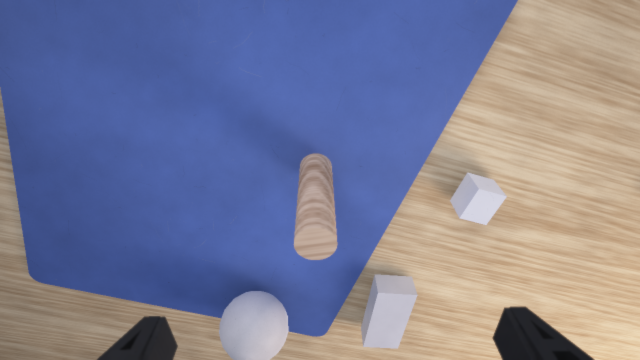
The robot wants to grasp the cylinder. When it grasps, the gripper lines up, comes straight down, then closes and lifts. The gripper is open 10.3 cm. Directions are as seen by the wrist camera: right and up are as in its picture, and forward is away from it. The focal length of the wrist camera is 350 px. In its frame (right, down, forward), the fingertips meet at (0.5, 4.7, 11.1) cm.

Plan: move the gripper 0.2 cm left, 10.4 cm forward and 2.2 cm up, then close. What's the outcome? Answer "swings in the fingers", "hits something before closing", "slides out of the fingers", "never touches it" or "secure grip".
secure grip

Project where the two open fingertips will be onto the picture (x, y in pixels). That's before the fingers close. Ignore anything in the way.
(240, 222) and (408, 217)

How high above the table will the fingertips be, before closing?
6.4 cm
